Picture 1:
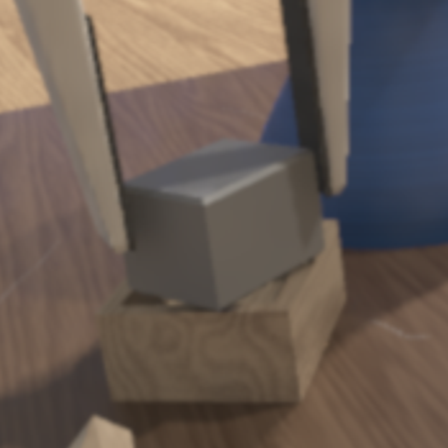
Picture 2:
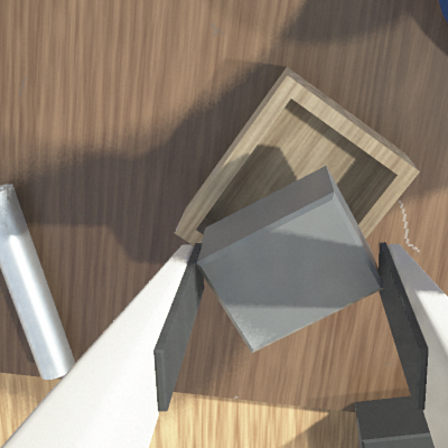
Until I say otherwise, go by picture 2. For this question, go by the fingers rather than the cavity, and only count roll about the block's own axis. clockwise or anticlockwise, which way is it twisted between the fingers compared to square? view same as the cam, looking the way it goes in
anticlockwise

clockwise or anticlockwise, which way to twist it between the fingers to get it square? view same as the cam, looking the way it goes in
clockwise

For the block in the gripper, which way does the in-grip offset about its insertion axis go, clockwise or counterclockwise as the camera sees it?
counterclockwise

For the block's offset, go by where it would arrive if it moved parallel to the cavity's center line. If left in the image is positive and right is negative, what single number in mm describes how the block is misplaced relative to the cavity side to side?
+1.8 mm

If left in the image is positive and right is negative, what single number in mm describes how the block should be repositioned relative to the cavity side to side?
-1.8 mm

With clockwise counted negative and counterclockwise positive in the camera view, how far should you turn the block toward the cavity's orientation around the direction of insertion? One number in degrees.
+26.1°

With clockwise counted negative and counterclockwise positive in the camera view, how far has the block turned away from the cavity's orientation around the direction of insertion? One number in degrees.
-26.1°

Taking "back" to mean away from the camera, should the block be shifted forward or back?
forward
